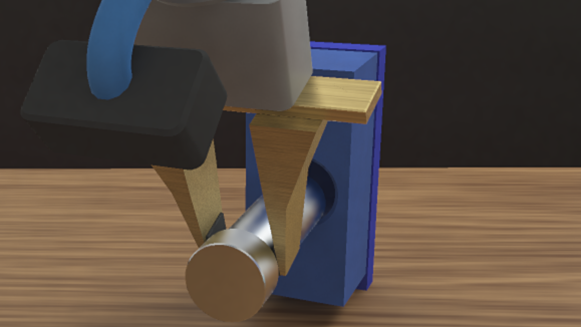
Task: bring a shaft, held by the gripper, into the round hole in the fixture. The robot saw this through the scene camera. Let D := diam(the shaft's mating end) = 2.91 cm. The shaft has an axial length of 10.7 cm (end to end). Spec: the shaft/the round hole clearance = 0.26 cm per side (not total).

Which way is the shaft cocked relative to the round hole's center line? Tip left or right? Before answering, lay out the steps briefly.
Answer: Tip at (297, 199)
50 mm back along its center line: (267, 234)
If it were straight, that would be at (263, 235)
The difference has a component of 3.8 px right
At about 2.11 px/mm, that's 3.8 / 2.11 = 1.8 mm
Its back end leans asin(1.8 / 50) = 2° that way, so its tip points left
Answer: left
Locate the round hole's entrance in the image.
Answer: (300, 192)
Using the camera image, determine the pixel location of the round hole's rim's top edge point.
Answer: (303, 159)
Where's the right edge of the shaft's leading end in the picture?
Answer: (322, 203)
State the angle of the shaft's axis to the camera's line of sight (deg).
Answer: 25
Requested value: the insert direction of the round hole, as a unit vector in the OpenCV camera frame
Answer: [0.46, -0.34, 0.82]
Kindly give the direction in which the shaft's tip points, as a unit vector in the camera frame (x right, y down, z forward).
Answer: [0.42, -0.34, 0.84]
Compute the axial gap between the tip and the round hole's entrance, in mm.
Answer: 3.3
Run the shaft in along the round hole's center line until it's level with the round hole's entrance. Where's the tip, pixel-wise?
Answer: (300, 197)
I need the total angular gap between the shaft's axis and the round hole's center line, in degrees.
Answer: 2
